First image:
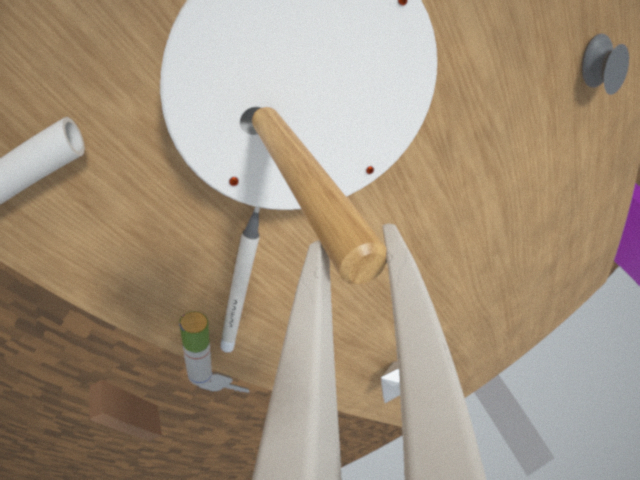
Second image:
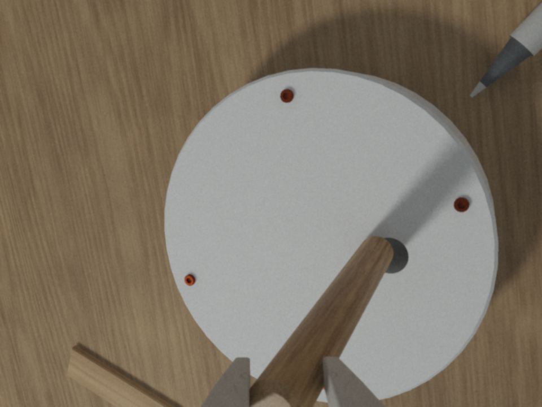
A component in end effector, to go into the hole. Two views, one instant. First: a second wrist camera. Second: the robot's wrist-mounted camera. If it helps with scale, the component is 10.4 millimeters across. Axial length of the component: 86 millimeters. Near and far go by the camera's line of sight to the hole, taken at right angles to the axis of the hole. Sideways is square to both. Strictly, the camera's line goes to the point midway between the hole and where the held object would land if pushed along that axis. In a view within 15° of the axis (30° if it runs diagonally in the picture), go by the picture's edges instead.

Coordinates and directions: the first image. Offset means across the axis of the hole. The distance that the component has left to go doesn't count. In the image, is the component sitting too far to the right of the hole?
Yes
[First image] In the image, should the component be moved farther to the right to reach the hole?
No
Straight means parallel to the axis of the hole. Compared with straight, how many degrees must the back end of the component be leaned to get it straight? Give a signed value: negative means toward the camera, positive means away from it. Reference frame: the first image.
+2°
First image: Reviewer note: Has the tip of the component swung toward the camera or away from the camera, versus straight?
The tip has swung 2° away from the camera.
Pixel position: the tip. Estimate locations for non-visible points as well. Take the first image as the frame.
[265, 118]
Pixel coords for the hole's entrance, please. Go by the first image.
[254, 120]
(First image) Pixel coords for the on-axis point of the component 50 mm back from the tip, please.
[307, 179]
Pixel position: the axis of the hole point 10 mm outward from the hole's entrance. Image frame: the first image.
[260, 130]
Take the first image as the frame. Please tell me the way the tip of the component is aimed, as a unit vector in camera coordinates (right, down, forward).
[-0.34, -0.59, 0.73]
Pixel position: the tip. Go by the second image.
[377, 250]
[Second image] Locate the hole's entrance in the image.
[389, 255]
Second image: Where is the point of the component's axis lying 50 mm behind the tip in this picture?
[333, 319]
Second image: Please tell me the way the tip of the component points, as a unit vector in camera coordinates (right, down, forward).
[0.39, -0.23, 0.89]
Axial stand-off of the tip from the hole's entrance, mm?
0.3 mm
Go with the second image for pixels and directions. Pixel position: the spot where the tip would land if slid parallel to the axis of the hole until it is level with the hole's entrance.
[377, 250]
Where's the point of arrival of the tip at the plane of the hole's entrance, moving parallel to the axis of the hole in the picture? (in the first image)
[264, 118]
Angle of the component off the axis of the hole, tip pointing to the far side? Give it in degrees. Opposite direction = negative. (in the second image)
-2
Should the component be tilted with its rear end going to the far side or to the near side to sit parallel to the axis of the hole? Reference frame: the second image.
near side
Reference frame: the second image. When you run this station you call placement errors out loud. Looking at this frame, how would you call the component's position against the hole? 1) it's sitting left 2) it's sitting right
1
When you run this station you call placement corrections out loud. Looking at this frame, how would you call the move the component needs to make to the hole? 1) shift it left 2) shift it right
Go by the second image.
2
